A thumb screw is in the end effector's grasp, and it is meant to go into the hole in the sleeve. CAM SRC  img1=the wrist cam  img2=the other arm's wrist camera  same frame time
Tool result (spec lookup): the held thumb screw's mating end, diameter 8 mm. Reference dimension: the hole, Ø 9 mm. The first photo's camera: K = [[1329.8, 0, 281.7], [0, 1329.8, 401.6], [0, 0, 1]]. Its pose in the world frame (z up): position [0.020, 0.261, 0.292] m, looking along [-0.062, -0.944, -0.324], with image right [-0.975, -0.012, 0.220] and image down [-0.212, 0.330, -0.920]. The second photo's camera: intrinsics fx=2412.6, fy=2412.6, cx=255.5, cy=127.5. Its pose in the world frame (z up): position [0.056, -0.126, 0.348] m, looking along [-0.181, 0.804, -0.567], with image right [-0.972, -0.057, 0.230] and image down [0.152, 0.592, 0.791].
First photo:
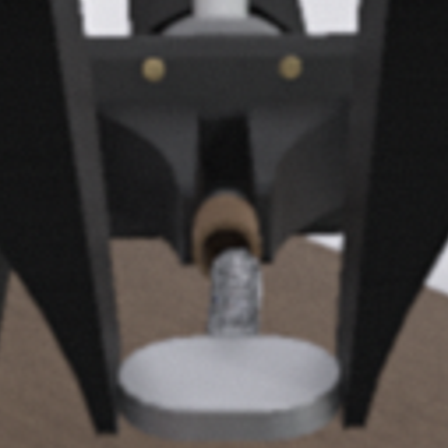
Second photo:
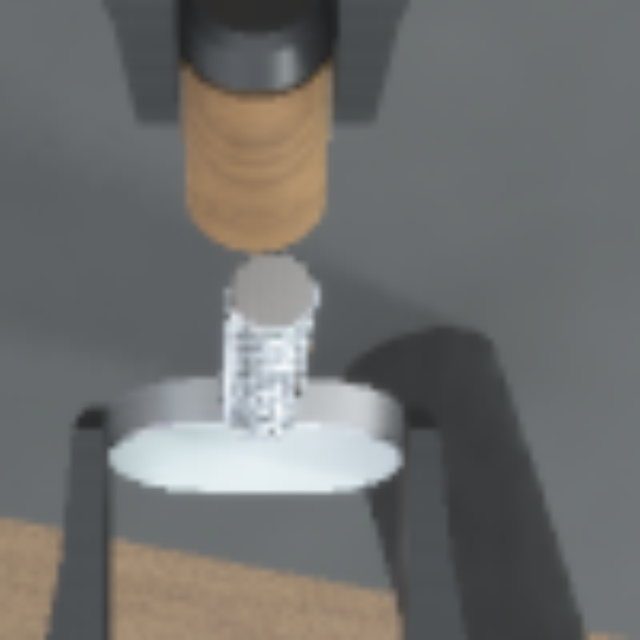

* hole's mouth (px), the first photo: [226, 252]
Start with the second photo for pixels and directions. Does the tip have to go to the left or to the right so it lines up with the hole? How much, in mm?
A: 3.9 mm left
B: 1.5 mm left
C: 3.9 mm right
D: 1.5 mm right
B
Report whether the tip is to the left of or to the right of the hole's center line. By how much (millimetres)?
1.5 mm right
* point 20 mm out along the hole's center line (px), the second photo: [256, 319]
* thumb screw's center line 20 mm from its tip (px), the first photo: [233, 327]
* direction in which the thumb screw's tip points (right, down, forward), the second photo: [0.04, -0.45, -0.89]
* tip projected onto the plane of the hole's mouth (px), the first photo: [235, 251]
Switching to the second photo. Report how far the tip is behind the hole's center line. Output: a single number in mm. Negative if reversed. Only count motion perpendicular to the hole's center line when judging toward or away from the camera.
-0.2
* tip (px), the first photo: [236, 273]
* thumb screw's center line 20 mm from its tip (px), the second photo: [263, 373]
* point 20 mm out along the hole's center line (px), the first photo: [227, 282]
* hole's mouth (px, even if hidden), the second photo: [256, 193]
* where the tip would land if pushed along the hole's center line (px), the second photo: [273, 195]
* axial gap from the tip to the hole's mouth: 15.2 mm
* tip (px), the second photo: [272, 292]
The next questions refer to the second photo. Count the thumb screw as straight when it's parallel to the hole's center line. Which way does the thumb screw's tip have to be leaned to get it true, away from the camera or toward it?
Away
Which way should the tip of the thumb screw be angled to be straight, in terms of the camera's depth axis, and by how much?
Away from the camera, 9.0°
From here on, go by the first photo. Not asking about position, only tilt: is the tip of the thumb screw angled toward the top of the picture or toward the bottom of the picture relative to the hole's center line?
up
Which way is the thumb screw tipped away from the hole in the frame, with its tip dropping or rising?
rising
